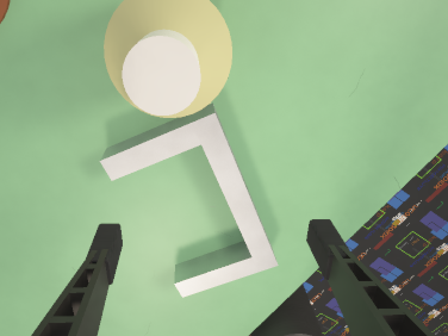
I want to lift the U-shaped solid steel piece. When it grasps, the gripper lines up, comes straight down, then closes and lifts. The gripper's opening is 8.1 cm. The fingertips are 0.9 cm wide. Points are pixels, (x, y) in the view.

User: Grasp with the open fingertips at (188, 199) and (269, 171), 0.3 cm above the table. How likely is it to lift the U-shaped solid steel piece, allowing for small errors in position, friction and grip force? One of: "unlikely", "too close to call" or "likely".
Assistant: too close to call
